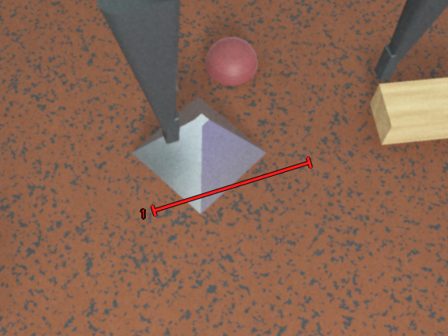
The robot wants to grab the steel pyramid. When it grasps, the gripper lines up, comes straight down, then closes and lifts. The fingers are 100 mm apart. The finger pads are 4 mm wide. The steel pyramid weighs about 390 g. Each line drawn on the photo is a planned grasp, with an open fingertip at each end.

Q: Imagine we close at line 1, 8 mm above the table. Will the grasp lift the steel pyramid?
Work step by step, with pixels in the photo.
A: Open fingertips: [153, 210] and [309, 162]
Way in: clear.
The fingers overlap it by 2 mm from their tips.
They meet a corner or a slope.
That's too steep for friction to hold.
Answer: No.
